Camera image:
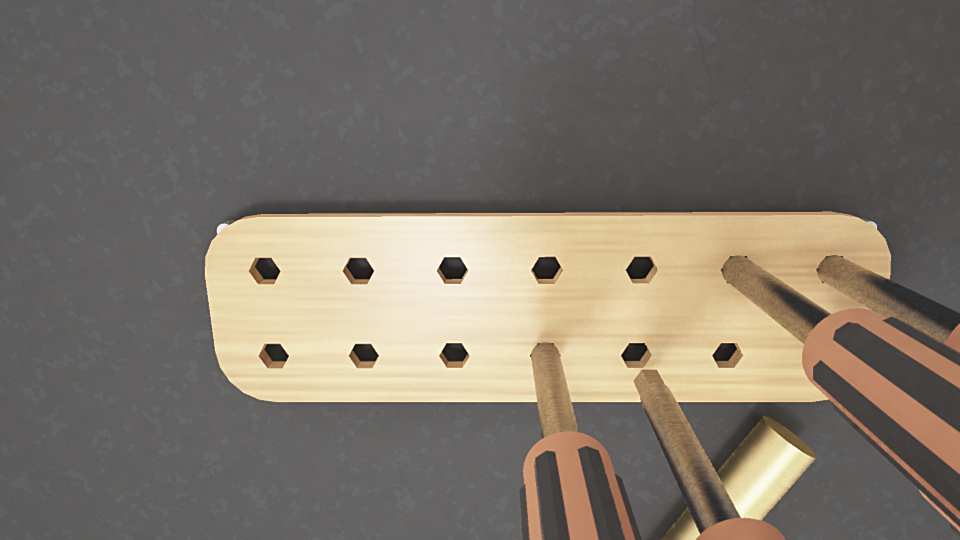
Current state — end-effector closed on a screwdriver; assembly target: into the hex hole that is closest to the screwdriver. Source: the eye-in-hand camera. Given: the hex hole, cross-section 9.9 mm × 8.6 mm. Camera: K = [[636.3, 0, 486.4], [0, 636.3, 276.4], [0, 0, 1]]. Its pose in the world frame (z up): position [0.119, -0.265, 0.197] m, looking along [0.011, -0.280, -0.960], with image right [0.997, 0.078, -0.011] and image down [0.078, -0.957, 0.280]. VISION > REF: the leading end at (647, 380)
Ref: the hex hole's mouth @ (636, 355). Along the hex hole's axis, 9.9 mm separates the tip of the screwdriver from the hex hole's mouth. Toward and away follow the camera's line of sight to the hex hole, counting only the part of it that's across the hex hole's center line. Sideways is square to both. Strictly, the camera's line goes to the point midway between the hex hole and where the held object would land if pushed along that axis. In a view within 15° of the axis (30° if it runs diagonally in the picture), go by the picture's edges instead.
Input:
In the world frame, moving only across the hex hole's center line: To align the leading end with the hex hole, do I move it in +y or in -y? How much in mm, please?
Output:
+y, 3.7 mm
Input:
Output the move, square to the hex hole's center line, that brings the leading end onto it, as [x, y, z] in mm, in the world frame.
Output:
[-1.9, 3.7, 0.0]
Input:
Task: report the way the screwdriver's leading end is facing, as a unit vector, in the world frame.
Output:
[0.00, 0.03, -1.00]
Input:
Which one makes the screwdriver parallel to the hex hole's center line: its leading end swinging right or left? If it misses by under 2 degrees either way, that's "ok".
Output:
ok
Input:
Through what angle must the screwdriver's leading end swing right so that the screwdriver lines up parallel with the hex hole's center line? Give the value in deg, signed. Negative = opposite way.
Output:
-1
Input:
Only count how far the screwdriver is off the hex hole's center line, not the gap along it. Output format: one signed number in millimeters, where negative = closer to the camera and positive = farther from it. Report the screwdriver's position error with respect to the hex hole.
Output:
4.1
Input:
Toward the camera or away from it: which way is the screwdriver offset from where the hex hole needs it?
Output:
Away
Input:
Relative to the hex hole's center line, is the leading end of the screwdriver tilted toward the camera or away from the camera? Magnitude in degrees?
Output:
toward, 1 degree
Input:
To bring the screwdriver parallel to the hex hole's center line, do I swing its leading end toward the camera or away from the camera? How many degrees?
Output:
away, 1 degree
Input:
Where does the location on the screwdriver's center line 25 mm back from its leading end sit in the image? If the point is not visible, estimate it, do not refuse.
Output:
(669, 424)
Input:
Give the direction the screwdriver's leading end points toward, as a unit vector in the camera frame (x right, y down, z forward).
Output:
[0.01, -0.31, 0.95]
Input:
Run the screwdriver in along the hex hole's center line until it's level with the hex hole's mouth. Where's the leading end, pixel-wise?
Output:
(640, 366)
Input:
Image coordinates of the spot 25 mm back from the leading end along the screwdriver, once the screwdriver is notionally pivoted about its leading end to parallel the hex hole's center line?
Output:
(669, 421)
